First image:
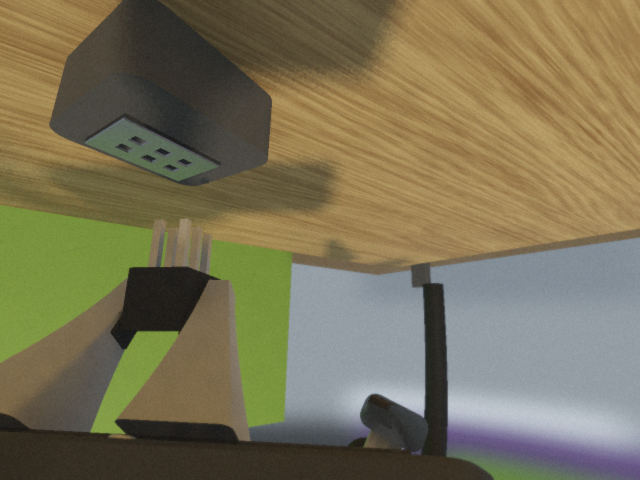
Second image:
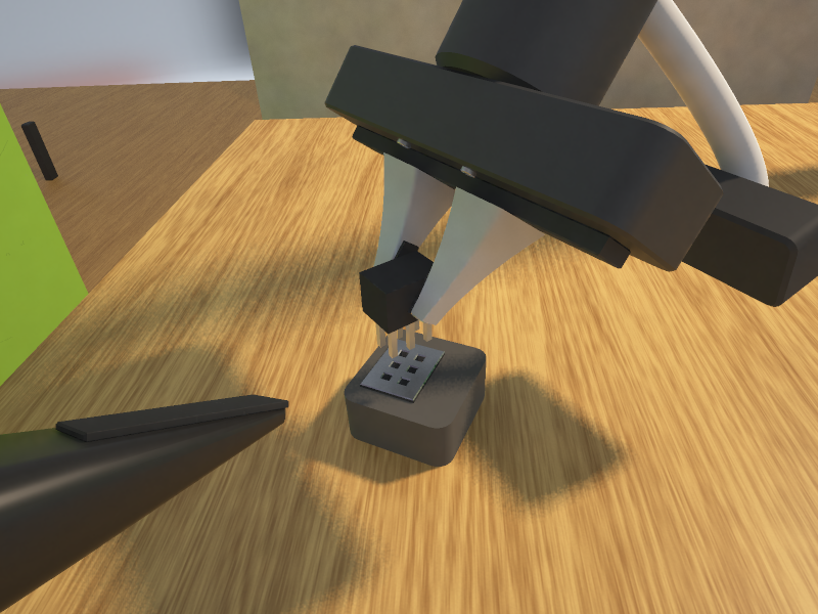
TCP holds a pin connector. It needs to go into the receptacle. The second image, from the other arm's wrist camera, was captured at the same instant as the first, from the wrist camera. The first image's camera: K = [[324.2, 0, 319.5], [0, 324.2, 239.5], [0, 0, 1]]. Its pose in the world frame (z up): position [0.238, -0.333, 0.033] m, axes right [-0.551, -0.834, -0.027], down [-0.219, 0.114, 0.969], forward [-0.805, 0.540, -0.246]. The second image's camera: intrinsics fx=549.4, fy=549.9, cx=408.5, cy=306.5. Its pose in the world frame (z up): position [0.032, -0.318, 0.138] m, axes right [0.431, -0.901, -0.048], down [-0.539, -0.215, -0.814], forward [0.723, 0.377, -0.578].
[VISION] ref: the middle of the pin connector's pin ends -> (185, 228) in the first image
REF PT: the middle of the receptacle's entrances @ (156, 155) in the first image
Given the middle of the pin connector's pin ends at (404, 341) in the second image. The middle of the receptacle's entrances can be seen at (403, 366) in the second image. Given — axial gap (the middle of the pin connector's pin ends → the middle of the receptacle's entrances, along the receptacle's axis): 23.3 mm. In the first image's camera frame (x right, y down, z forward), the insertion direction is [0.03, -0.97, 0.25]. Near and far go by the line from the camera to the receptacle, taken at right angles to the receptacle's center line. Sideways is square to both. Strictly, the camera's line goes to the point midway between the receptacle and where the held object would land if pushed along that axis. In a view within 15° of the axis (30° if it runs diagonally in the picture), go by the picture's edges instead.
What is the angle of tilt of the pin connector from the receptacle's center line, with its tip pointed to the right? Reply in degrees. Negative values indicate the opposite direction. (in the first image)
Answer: -1

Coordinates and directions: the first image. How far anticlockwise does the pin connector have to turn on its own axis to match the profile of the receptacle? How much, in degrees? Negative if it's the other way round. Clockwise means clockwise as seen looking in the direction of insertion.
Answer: 29

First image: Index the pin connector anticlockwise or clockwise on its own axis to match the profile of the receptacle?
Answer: Anticlockwise

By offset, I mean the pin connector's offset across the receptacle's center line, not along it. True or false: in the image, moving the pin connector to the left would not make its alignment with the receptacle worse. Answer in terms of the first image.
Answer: True

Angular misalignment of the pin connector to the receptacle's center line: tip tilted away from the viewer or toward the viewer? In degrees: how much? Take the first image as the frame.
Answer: Away, 1°
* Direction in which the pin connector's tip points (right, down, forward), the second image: [0.02, 0.81, 0.59]
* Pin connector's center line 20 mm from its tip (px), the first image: (178, 289)
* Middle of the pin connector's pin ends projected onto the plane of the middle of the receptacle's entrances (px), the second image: (407, 385)
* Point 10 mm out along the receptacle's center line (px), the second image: (402, 348)

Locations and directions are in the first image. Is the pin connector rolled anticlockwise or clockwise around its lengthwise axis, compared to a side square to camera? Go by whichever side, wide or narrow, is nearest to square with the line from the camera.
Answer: Anticlockwise
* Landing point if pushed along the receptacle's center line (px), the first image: (194, 163)
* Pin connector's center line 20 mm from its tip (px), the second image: (403, 299)

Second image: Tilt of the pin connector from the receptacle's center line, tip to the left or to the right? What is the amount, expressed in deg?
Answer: Left, 1°

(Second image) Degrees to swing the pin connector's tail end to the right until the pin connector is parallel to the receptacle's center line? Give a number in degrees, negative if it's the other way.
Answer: -1
